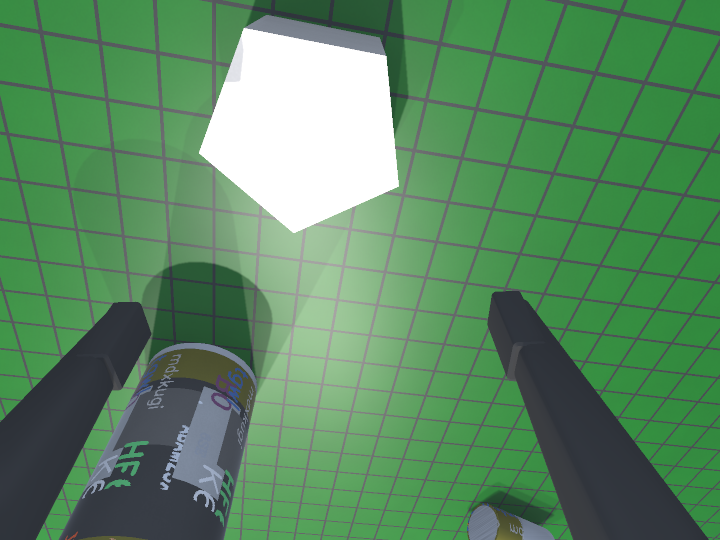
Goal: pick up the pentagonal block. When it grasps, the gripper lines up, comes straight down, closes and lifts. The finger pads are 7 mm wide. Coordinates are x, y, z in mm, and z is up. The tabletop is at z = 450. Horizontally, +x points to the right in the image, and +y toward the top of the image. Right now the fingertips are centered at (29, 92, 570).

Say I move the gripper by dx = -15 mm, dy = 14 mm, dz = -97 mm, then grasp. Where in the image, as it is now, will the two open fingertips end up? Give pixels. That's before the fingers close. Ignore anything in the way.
(192, 126) and (392, 119)

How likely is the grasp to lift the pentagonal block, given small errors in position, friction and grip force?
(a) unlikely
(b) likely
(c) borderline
c

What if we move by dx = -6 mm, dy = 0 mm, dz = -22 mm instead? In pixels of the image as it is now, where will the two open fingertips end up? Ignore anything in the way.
(154, 264) and (444, 256)

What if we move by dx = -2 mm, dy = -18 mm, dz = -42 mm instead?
(204, 278) and (442, 271)
